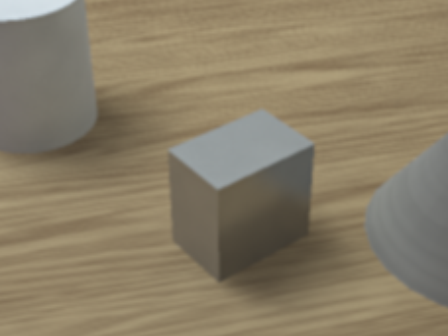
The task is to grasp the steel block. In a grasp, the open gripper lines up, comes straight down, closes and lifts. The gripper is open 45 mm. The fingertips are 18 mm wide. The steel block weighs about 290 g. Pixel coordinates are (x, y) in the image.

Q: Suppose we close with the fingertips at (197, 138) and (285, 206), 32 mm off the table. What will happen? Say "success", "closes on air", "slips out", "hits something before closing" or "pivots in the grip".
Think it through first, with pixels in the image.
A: Way in: clear.
The fingers overlap it by 6 mm from their tips.
Width at the pads: 25 mm
Once gripped, the pads press on it head-on.
Weight: about 290 g
Center of mass: (241, 194), 3 mm horizontally from the middle of where it's gripped
The pads can hold that.
Answer: success
